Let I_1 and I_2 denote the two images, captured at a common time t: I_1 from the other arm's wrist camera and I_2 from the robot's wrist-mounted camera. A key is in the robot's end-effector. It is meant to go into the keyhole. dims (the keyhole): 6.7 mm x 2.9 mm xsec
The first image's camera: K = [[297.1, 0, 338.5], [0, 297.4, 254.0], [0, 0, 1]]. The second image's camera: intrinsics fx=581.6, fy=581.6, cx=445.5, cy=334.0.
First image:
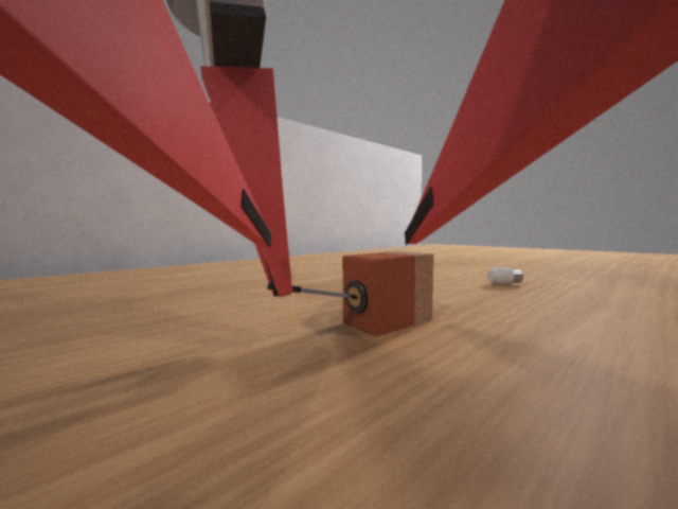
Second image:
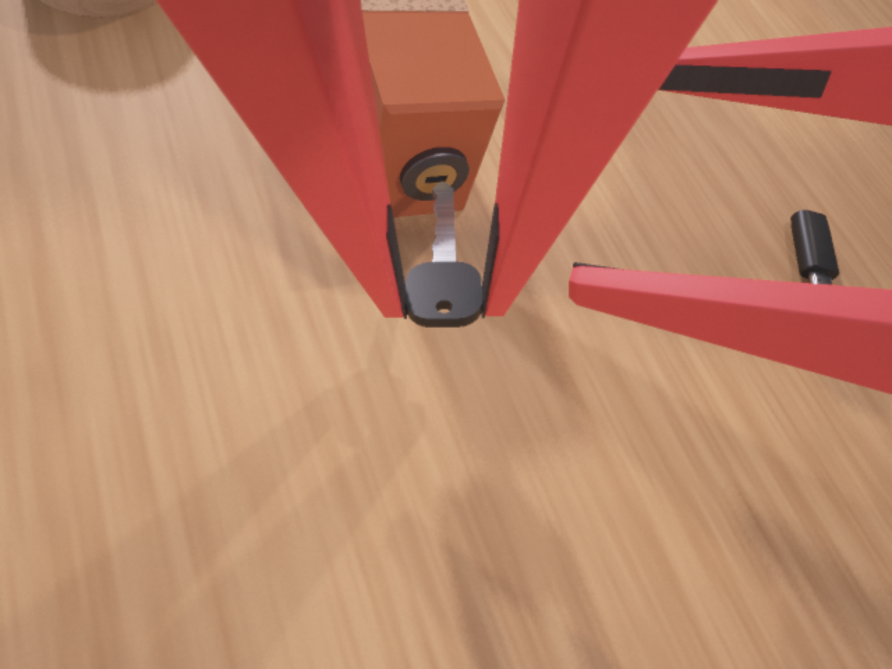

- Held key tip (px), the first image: (350, 296)
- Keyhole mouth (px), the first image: (354, 297)
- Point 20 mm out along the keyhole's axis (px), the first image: (327, 301)
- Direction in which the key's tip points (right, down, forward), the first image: [0.94, 0.16, 0.32]
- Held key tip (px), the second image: (442, 185)
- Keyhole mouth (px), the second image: (436, 179)
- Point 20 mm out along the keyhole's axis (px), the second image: (455, 235)
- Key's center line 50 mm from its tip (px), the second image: (444, 319)
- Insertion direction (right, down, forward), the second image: [-0.27, -0.89, 0.38]
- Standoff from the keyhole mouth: 3.4 mm
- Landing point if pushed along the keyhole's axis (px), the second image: (439, 176)
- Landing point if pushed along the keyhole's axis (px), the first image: (354, 295)

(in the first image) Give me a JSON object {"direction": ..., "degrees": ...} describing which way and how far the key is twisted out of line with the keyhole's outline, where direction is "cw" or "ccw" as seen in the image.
{"direction": "ccw", "degrees": 11}

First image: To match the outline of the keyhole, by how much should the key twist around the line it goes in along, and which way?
Clockwise, 11°.

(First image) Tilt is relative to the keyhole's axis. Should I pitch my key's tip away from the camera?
Yes.

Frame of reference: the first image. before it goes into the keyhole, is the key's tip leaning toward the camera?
yes

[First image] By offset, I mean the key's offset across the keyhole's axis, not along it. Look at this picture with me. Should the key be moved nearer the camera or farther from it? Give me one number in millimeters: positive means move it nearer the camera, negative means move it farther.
-1.0 mm

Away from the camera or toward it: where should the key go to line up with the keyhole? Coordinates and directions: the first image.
Away from it
